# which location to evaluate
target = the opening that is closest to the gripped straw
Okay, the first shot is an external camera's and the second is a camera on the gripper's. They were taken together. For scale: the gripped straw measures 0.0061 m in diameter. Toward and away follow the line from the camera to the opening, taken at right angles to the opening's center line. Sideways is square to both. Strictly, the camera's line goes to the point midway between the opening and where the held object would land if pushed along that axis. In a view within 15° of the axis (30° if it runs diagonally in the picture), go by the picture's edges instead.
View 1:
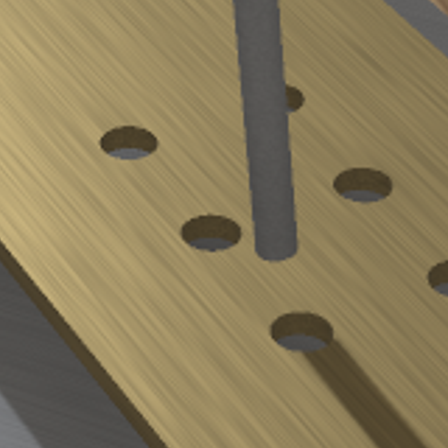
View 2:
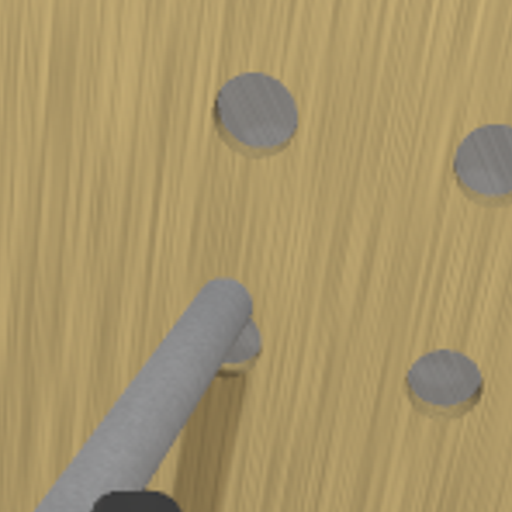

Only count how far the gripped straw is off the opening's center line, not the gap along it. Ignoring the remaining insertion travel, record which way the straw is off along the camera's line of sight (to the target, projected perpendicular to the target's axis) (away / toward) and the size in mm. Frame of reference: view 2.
Toward, 8.2 mm
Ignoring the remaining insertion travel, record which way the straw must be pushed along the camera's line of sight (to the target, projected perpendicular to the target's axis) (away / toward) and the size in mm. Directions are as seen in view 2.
Away, 8.2 mm
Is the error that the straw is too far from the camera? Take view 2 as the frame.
No
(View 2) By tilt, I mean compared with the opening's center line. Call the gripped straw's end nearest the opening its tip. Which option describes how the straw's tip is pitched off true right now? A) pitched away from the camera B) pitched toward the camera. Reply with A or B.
A
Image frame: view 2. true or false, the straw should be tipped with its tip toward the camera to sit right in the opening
true
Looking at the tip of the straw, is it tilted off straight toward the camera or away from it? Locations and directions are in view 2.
Away
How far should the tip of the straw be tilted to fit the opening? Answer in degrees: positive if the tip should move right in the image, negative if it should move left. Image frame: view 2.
-5°
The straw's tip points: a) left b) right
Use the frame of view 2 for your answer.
b
